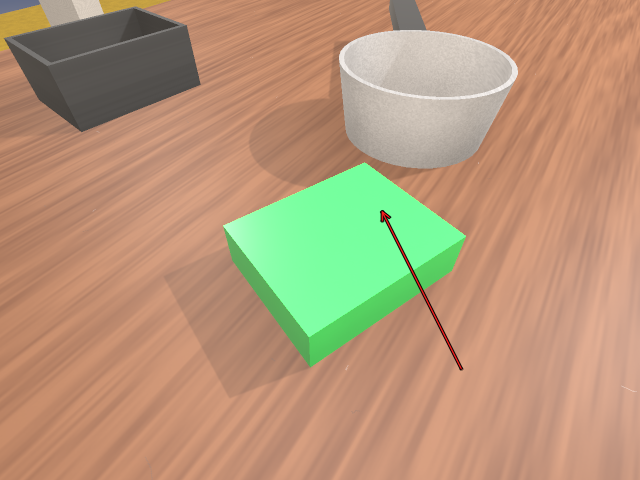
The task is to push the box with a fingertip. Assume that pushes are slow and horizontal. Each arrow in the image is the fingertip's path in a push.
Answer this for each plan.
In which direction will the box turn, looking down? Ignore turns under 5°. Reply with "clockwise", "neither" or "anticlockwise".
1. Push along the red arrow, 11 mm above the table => anticlockwise
